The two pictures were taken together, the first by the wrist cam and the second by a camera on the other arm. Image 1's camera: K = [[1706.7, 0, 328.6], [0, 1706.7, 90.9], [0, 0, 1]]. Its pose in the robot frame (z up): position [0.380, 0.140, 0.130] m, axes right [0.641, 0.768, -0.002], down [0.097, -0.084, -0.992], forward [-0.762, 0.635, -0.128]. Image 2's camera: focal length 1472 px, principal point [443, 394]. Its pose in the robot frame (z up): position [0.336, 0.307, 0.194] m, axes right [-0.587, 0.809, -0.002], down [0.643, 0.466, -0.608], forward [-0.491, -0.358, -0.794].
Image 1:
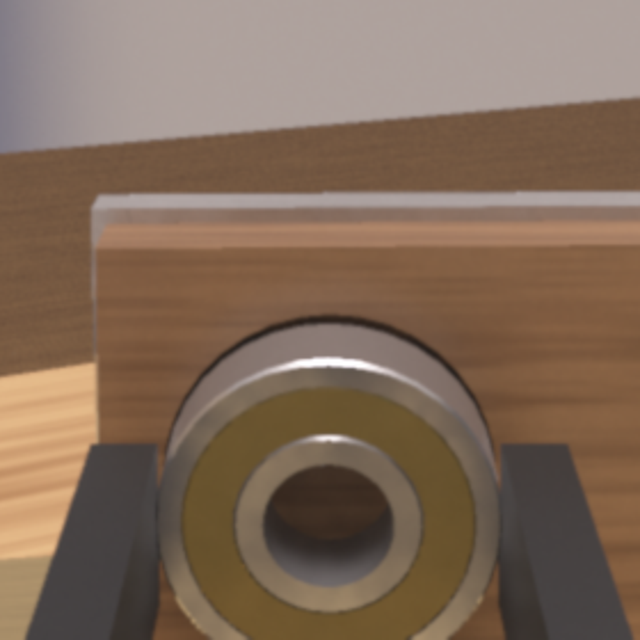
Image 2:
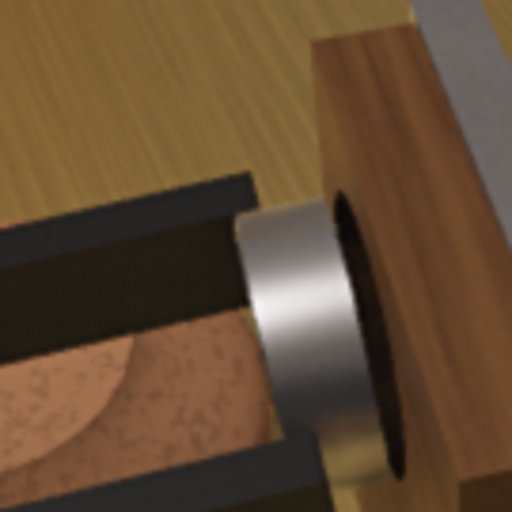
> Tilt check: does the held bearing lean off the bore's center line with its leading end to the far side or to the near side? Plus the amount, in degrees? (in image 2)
Near side, 5 degrees
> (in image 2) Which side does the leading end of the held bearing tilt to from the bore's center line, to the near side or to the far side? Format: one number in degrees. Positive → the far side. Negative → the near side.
-5
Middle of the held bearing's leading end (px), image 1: [329, 481]
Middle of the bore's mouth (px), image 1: [329, 476]
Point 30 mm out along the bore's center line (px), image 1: [338, 611]
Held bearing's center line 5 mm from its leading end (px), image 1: [329, 503]
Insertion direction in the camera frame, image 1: [-0.02, -0.13, 0.99]
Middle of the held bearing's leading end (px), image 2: [356, 338]
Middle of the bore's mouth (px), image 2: [368, 336]
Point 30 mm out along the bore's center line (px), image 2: [88, 395]
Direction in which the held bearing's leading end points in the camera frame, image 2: [0.97, -0.23, 0.08]
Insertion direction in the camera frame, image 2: [0.96, -0.21, 0.16]
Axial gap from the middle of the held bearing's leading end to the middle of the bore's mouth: 1.4 mm
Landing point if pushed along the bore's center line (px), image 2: [368, 336]
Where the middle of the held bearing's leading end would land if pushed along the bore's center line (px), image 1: [329, 476]
